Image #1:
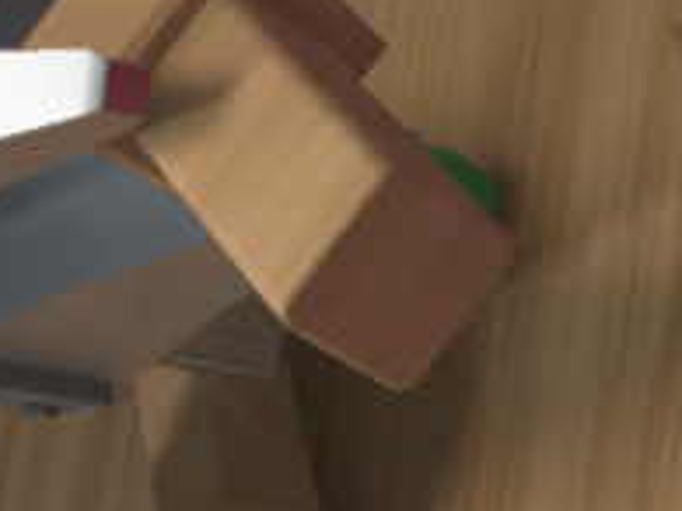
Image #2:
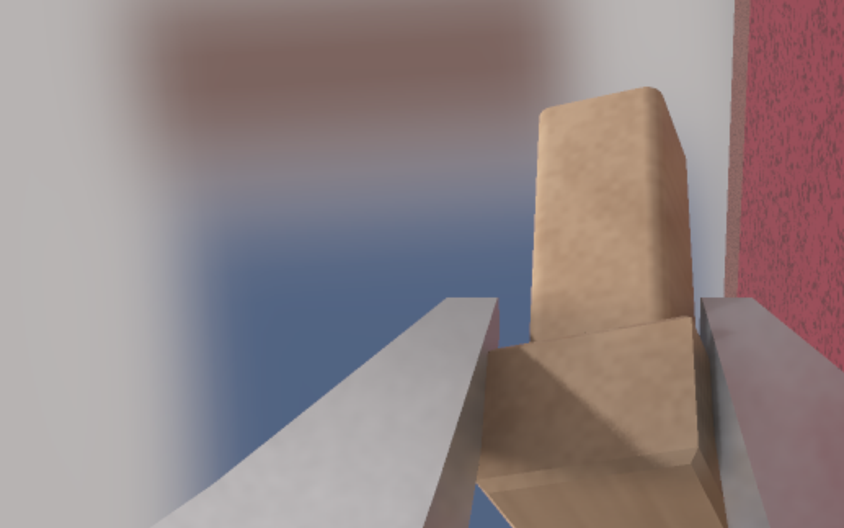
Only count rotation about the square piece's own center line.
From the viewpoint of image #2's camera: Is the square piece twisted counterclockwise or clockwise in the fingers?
counterclockwise
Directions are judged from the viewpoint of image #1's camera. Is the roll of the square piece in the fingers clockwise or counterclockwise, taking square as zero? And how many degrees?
clockwise, 16.8°
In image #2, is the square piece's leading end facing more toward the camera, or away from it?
away
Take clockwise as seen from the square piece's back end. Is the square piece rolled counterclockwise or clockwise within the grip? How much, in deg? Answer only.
counterclockwise, 16.8°
